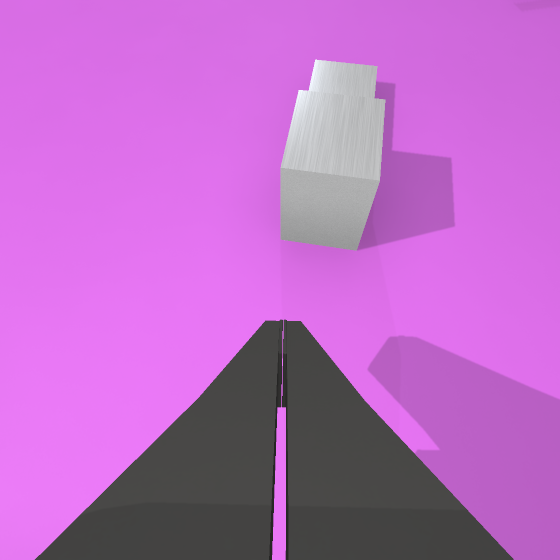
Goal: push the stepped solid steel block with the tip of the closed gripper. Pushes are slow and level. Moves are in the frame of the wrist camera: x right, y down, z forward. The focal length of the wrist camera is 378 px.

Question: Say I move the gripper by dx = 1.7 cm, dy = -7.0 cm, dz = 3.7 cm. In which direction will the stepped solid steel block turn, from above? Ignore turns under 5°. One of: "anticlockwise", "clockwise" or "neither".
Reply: neither

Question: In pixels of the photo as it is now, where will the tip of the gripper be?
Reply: (322, 157)

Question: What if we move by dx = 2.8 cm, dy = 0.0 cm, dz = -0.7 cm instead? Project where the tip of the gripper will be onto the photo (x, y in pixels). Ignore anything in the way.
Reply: (377, 347)

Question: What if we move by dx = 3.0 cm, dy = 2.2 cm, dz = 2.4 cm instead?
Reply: (362, 391)

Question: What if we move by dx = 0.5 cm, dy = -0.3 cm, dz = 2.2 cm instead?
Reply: (297, 324)

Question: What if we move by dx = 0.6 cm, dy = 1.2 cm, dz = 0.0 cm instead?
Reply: (301, 383)

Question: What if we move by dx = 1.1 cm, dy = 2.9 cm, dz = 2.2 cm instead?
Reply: (311, 410)

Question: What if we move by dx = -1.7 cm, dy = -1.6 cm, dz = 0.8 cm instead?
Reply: (231, 291)

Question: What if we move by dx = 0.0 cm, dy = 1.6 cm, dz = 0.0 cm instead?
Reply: (282, 393)

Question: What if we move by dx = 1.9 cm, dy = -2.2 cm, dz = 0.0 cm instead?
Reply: (345, 272)
